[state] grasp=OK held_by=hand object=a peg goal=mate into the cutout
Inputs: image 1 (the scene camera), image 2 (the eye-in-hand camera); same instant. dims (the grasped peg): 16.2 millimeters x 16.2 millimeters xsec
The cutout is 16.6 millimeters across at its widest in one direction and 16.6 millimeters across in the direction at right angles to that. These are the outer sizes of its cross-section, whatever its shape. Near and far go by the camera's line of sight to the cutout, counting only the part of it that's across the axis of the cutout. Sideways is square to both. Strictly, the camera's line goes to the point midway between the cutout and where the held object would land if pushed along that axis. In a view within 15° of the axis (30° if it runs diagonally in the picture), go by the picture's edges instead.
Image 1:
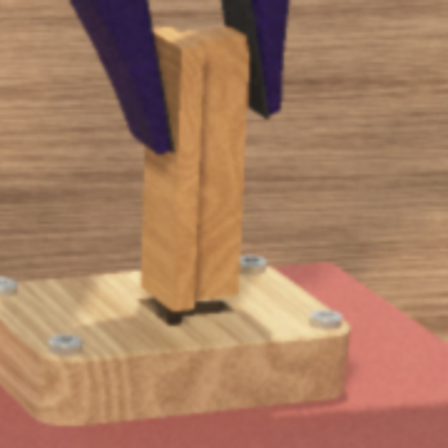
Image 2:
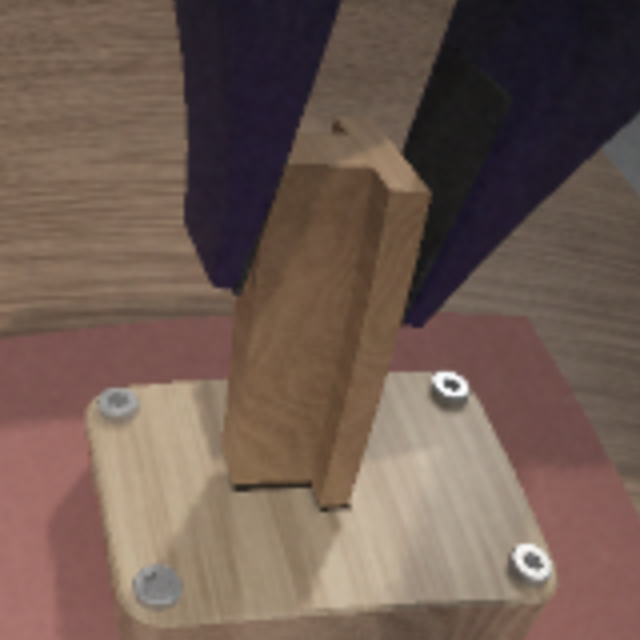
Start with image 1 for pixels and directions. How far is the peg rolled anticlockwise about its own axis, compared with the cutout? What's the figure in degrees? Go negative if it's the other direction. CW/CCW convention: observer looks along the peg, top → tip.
0
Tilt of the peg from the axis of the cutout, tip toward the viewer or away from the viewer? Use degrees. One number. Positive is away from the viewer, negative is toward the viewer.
0
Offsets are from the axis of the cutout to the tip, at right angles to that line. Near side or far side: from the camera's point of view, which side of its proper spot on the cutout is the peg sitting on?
Far side
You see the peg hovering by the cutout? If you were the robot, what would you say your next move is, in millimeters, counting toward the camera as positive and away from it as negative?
+1 mm
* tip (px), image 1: (193, 294)
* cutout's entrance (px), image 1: (190, 309)
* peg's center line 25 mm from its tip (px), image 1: (198, 170)
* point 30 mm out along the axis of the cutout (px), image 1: (201, 160)
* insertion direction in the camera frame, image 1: [-0.02, 0.86, 0.50]
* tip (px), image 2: (280, 463)
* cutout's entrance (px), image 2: (283, 469)
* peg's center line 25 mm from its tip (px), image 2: (304, 331)
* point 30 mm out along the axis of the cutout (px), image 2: (304, 308)
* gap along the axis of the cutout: 3 mm
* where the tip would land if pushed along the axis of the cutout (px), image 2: (279, 474)
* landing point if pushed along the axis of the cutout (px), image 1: (193, 306)
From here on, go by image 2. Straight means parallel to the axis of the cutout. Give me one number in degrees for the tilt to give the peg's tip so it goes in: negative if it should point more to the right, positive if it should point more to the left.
-2°
